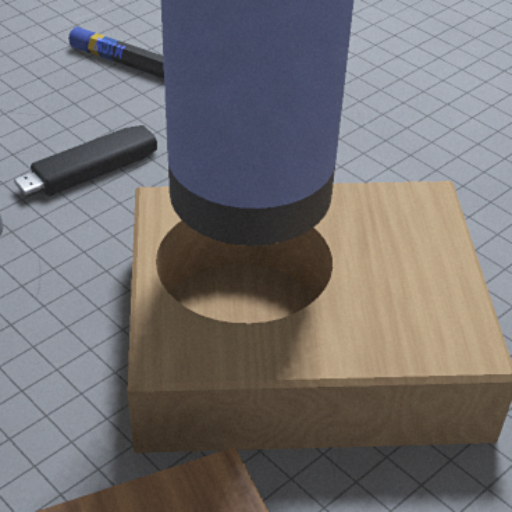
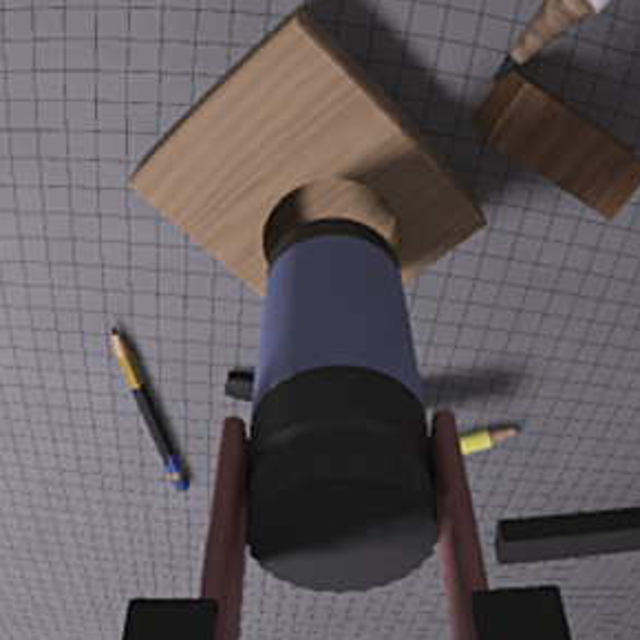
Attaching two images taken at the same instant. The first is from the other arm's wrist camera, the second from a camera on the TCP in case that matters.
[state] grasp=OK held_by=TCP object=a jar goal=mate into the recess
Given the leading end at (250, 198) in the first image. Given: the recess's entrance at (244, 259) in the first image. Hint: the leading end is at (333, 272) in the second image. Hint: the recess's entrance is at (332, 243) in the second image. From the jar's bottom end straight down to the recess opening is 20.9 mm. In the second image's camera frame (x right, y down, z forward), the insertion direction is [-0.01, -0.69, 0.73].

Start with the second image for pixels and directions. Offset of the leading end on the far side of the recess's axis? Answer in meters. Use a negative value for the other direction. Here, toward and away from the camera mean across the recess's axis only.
-0.0012
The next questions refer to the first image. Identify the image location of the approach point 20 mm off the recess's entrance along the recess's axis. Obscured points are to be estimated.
(246, 198)
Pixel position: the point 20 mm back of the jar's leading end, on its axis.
(252, 129)
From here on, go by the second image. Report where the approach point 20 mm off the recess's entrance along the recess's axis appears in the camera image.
(333, 274)
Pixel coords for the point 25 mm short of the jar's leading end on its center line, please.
(335, 320)
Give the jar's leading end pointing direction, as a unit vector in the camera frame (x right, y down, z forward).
[-0.01, -0.69, 0.73]
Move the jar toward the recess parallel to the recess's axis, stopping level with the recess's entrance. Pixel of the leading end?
(332, 239)
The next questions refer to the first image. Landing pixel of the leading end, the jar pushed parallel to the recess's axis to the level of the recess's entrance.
(248, 261)
